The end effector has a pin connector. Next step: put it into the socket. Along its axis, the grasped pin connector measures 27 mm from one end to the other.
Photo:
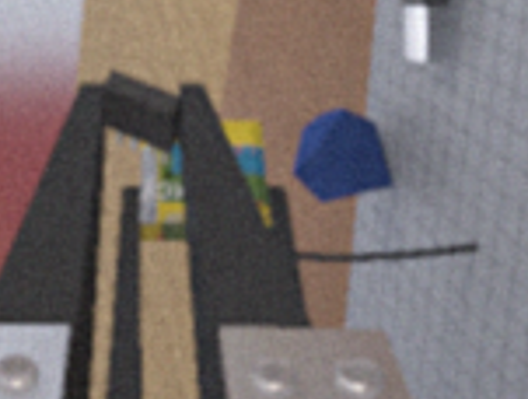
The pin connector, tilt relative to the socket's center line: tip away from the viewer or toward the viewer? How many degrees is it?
0°
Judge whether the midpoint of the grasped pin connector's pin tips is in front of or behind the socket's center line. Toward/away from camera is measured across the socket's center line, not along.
In front
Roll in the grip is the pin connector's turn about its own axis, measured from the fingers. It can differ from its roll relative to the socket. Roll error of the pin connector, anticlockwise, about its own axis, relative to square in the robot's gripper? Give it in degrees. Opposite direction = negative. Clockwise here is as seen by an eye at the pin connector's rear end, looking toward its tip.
-24
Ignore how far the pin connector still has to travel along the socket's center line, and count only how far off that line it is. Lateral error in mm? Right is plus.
-11.3 mm
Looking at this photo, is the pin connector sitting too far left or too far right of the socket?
It's sitting too far left.
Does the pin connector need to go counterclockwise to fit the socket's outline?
Yes
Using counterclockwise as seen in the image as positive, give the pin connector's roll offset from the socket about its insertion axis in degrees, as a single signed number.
-24
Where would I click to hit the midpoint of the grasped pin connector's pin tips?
x=142, y=151
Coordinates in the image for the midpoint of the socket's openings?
x=190, y=173
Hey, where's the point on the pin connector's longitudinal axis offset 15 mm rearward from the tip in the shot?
x=142, y=120
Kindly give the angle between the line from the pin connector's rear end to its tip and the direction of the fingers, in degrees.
52°
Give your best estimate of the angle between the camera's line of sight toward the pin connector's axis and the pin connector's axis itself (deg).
25°
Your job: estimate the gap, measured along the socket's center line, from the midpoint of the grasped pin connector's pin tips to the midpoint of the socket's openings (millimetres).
27.5 mm
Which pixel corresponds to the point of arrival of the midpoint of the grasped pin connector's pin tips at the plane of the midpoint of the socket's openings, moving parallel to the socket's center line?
x=142, y=201
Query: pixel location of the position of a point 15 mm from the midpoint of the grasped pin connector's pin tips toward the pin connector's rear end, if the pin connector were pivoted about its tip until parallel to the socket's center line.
x=142, y=120
